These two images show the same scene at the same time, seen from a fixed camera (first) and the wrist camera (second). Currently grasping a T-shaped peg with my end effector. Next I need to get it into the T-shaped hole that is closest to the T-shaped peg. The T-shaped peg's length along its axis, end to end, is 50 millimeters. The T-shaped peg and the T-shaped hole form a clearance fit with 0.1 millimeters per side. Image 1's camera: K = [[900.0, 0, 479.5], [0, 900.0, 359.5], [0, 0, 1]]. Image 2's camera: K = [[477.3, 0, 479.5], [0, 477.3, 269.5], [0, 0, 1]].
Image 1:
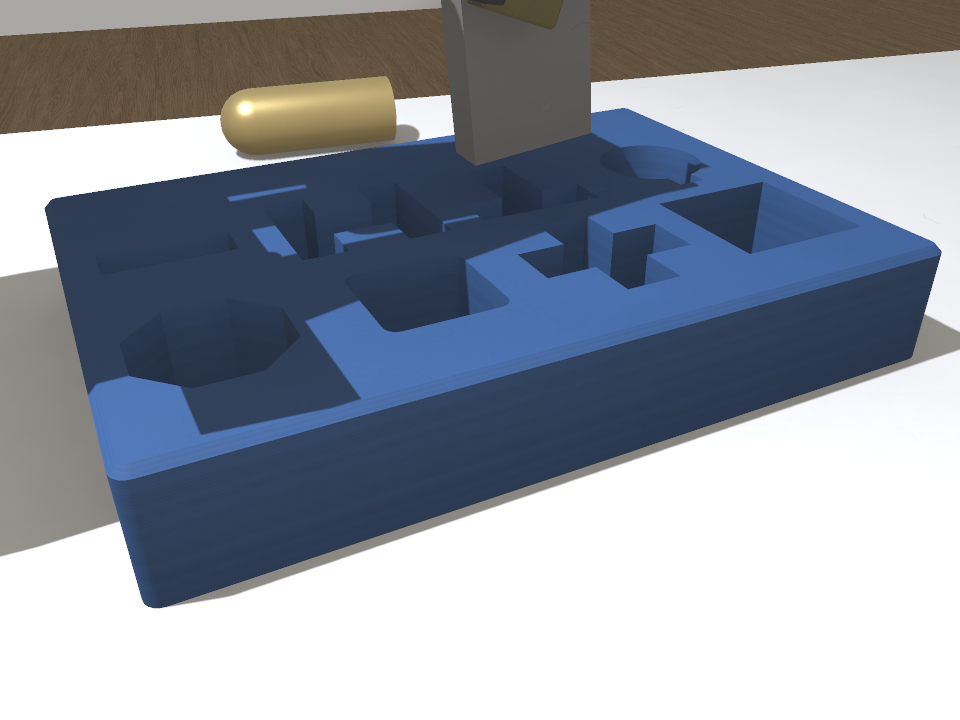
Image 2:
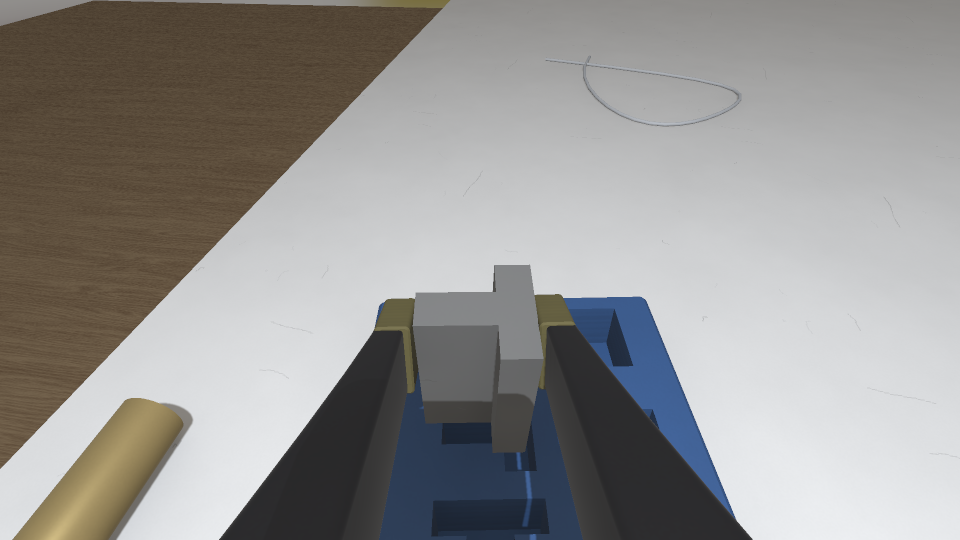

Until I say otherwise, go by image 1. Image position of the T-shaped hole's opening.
x=511, y=187
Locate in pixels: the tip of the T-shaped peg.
x=502, y=129
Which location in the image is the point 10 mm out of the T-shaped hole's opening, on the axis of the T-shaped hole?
x=512, y=148
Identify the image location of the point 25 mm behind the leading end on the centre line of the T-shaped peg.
x=495, y=23
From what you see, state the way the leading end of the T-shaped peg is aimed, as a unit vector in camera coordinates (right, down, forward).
[0.08, 0.81, 0.58]
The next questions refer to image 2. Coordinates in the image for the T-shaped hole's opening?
x=487, y=428
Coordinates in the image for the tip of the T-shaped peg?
x=473, y=406
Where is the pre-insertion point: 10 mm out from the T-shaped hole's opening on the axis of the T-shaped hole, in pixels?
x=487, y=411
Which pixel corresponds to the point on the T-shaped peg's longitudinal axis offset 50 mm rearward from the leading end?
x=475, y=308
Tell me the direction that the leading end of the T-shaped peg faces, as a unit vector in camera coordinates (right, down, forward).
[-0.02, 0.70, 0.71]
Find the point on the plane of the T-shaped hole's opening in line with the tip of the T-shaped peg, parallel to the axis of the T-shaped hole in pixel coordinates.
x=474, y=429
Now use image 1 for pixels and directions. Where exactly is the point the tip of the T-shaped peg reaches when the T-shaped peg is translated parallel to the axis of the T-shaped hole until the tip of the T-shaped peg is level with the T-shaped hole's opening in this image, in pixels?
x=502, y=182
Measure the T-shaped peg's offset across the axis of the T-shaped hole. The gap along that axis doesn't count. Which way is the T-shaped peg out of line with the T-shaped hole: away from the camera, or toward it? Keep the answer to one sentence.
It is out of line away from the camera.
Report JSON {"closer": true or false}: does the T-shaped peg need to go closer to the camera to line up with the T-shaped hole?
{"closer": true}
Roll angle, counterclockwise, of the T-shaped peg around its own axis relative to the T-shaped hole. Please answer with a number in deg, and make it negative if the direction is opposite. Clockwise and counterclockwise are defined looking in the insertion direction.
1
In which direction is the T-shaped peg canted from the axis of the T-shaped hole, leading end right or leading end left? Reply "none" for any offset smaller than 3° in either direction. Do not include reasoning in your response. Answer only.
Right
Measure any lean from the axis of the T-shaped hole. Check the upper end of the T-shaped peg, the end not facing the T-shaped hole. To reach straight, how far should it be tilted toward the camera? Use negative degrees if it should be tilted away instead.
-4°
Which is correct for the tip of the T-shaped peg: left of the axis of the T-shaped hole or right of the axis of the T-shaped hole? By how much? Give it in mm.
Left, 2.3 mm
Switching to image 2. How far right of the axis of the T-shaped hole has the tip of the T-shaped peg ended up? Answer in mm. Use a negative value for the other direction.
-4.4
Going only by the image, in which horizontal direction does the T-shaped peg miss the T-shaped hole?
Leftward
